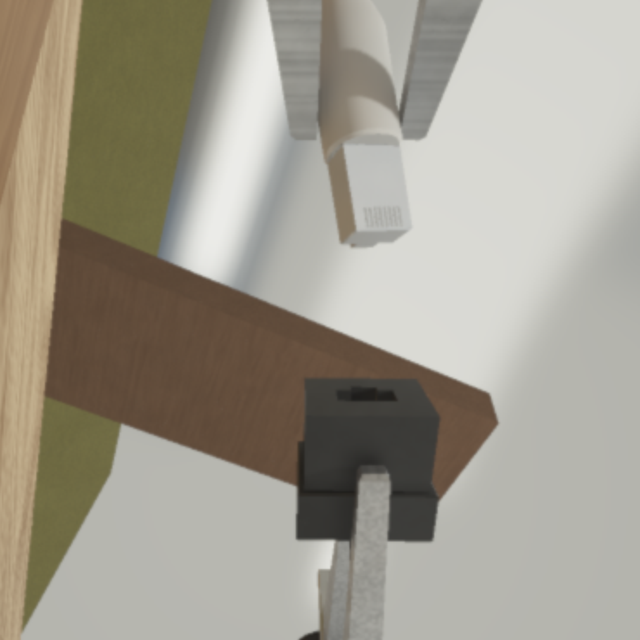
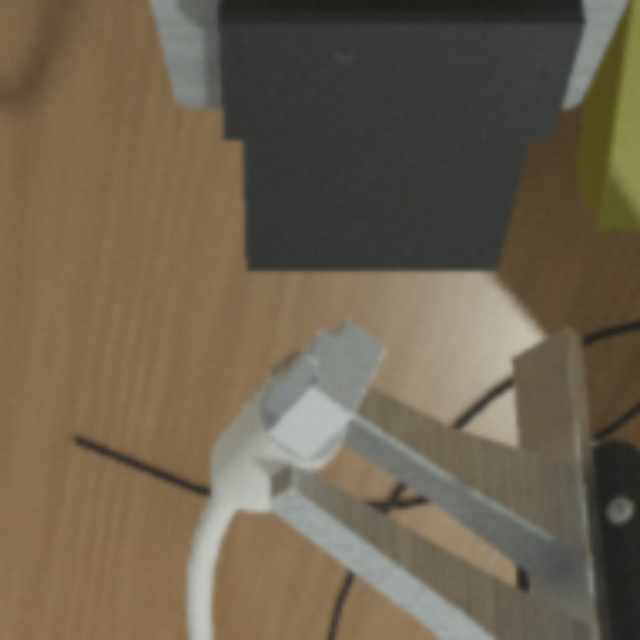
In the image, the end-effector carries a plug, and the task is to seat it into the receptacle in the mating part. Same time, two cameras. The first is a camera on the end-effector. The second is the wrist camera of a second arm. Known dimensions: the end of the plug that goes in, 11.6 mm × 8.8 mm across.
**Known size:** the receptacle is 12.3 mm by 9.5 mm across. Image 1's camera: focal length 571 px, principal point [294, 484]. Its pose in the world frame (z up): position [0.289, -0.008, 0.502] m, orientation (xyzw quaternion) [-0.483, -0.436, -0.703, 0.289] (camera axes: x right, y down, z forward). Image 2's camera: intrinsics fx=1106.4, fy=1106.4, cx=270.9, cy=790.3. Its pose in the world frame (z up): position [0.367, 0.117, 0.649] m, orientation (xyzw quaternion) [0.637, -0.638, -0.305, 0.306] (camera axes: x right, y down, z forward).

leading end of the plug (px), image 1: [376, 237]
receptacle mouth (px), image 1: [366, 395]
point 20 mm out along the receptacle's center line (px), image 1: [372, 295]
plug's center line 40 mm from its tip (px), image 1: [340, 9]
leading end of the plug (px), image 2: [350, 367]
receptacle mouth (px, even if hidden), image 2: [367, 171]
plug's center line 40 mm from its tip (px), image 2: [241, 479]
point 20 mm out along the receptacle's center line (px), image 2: [354, 310]
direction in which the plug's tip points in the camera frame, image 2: [0.38, -0.10, -0.92]
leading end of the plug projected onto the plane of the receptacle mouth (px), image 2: [370, 170]
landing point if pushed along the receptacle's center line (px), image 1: [365, 395]

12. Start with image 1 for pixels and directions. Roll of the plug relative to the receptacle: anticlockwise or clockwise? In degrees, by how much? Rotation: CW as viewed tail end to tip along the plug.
anticlockwise, 24 degrees

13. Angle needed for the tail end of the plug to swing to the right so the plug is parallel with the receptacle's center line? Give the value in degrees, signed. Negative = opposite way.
13

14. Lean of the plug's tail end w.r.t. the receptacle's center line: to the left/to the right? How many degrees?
left, 13 degrees

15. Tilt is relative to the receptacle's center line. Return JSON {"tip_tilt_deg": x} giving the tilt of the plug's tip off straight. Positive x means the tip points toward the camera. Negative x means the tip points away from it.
{"tip_tilt_deg": 21}

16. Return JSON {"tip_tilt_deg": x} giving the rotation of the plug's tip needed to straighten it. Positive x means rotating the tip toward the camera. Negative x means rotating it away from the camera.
{"tip_tilt_deg": -21}

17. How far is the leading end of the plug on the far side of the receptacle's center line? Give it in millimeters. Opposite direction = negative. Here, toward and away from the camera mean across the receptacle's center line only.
0
